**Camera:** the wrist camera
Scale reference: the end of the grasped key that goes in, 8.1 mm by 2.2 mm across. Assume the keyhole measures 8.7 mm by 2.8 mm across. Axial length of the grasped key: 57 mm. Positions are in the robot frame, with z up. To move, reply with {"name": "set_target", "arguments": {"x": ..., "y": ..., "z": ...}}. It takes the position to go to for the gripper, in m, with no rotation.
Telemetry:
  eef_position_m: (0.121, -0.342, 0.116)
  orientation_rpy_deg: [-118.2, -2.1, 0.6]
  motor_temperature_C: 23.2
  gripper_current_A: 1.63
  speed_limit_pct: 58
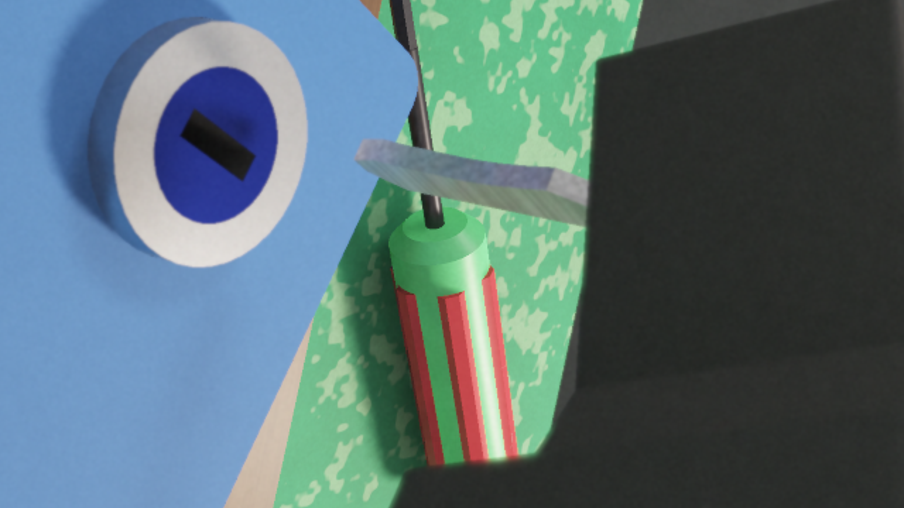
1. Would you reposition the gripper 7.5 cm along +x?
{"name": "set_target", "arguments": {"x": 0.196, "y": -0.342, "z": 0.116}}
